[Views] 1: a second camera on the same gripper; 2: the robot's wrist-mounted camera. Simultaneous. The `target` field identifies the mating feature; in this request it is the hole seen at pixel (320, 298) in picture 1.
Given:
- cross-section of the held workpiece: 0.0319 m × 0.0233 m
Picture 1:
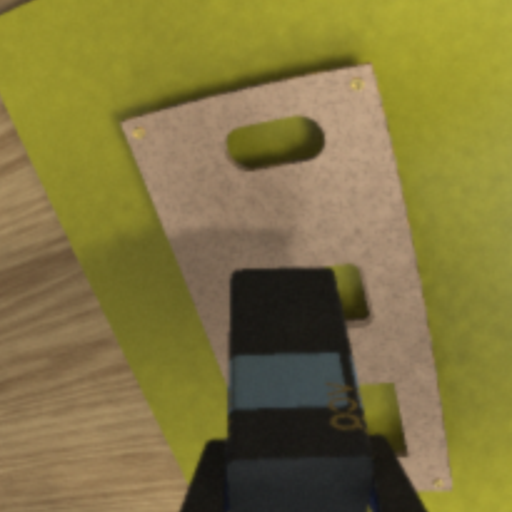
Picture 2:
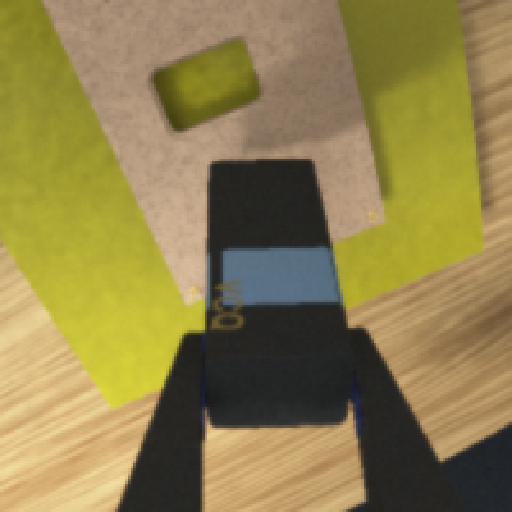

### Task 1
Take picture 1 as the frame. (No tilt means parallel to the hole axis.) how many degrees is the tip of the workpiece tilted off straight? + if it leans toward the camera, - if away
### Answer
-5.6°
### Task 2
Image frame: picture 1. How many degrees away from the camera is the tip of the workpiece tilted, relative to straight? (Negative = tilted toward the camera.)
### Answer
5.6°
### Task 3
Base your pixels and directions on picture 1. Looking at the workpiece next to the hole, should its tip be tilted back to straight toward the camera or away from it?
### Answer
Its tip should be tilted back toward the camera.
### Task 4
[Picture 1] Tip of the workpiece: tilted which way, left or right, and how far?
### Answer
14.2° to the left
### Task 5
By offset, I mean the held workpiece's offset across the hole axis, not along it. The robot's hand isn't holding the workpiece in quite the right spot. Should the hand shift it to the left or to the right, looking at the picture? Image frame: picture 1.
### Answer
It should shift it to the right.
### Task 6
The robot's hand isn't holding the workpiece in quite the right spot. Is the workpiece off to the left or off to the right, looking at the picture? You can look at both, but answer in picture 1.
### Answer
It's off to the left.
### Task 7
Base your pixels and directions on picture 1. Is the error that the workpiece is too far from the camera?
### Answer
No
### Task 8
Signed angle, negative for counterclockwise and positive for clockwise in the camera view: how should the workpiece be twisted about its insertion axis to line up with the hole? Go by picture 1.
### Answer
-15.0°
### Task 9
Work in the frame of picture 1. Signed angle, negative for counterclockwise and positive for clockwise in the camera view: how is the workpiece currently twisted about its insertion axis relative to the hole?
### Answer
15.0°
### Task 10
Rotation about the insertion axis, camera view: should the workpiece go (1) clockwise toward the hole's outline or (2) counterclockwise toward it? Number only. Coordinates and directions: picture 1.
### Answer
2
